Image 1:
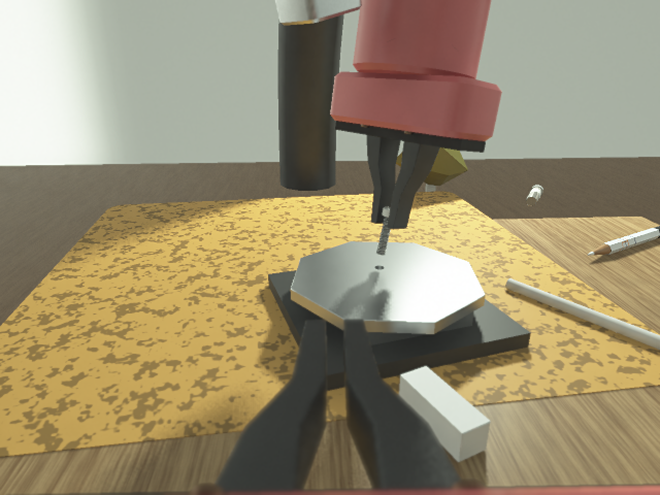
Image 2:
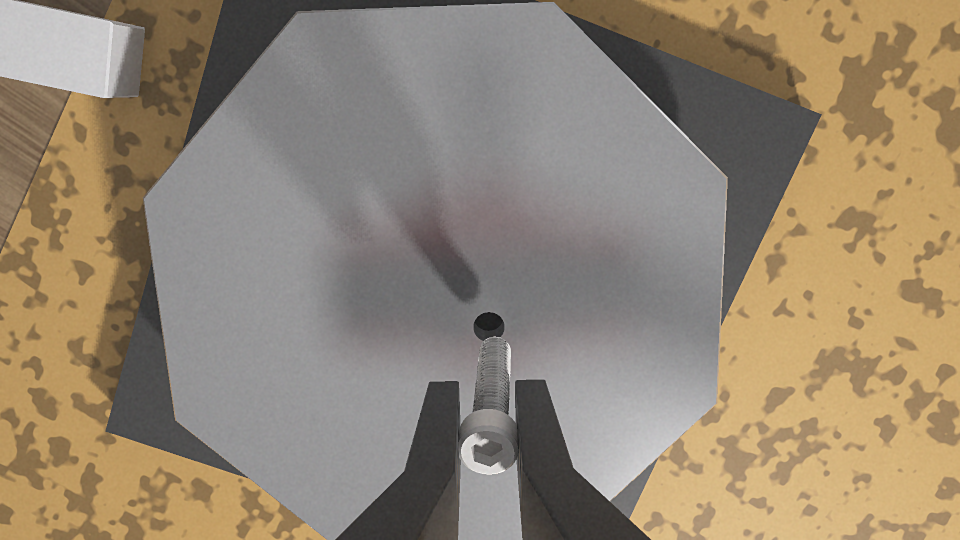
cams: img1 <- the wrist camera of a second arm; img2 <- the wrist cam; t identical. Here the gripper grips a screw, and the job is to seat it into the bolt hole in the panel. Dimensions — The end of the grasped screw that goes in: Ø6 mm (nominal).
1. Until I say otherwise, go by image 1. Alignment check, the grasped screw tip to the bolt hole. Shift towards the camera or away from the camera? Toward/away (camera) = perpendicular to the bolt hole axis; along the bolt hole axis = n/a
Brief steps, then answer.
Image 1: tip at [380, 254], bolt hole at [379, 267]
Image 2: tip at [495, 349], bolt hole at [489, 327]
Let g be the gap along the axis, d the offset away from image 1's camera, and s the offset to the right in image 1
s ≈ 0.3 mm
In image 1 it looks 8.6 mm out along the axis: 0.91 g + 0.41 d = 8.6
In image 2 it looks 1.1 mm across the axis (right is positive): 0.68 d - 0.74 s = 1.1
Solving: g = 8.6 mm, d = 1.9 mm
Final answer: Towards
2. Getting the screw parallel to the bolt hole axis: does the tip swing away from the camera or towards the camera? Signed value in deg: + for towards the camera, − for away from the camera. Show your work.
Tip at [380, 254]
20 mm back along its center line: [387, 224]
If it were straight, that would be at [381, 224]
The difference has a component of 1.0 px away from the camera
At about 0.52 px/mm, that's 1.0 / 0.52 = 1.9 mm
Its rear end leans asin(1.9 / 20) = 5° that way, so its tip points towards the camera
Final answer: -5
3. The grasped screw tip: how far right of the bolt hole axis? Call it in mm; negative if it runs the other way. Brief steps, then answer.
Tip at [380, 254], bolt hole at [379, 267]
Gap along the axis ≈ 8.6 mm
Pushed straight in, it lands at [380, 266]
Its miss has a component of 0.5 px right
Scale that way ≈ 1.57 px/mm
Offset = 0.5 / 1.57 = 0.3 mm
Final answer: +0.3
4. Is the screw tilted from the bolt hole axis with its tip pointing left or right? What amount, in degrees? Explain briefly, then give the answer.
Tip at [380, 254]
20 mm back along its center line: [387, 224]
If it were straight, that would be at [381, 224]
The difference has a component of 5.6 px right
At about 1.62 px/mm, that's 5.6 / 1.62 = 3.5 mm
Its rear end leans asin(3.5 / 20) = 10° that way, so its tip points left
Final answer: Left, 10 degrees
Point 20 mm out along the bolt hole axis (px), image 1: [380, 238]
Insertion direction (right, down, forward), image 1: [0.00, 0.93, 0.37]
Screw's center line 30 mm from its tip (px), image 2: [487, 452]
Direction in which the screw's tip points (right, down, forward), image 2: [0.06, -0.42, 0.90]
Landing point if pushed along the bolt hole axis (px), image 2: [494, 334]
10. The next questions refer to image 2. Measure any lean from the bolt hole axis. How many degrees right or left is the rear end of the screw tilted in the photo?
4° left.
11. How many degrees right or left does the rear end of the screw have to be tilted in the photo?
4° right.
